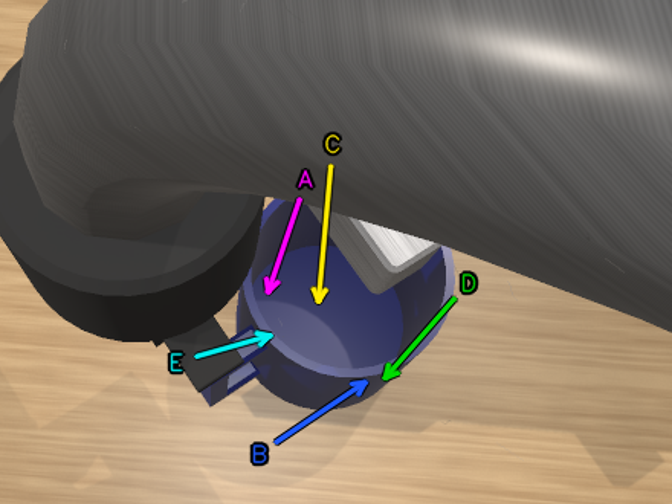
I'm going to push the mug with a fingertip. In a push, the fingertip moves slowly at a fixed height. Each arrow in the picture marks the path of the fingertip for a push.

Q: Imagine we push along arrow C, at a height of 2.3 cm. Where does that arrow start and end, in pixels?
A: From [330, 166] to [318, 301]

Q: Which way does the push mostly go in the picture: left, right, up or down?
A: down

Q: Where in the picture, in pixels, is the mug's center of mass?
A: [321, 311]

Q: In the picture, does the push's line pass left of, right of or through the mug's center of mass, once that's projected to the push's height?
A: Through it

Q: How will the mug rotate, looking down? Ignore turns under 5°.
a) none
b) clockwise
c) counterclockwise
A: a
